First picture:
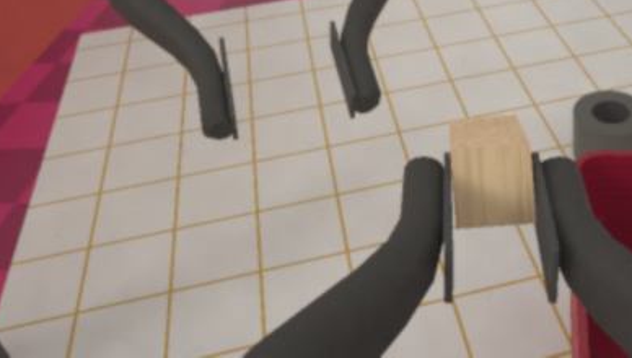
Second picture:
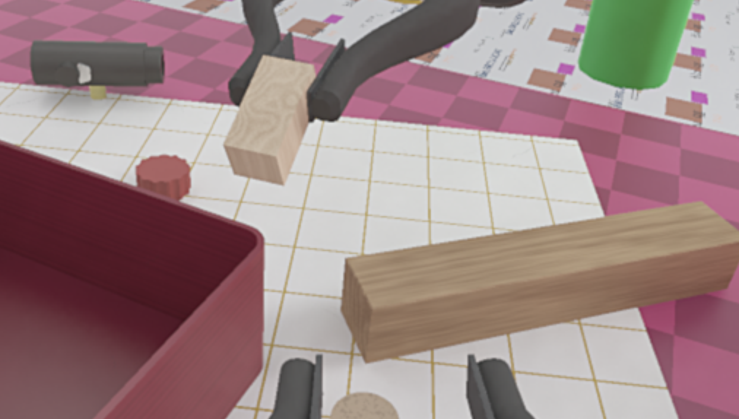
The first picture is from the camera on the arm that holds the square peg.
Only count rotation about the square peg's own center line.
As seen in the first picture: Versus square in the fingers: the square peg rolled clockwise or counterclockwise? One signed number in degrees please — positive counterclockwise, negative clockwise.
+4
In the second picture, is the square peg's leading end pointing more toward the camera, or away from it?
toward
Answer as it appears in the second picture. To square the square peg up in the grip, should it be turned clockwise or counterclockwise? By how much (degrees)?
counterclockwise, 4 degrees
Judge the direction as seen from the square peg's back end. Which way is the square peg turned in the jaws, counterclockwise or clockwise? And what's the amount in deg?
counterclockwise, 4 degrees
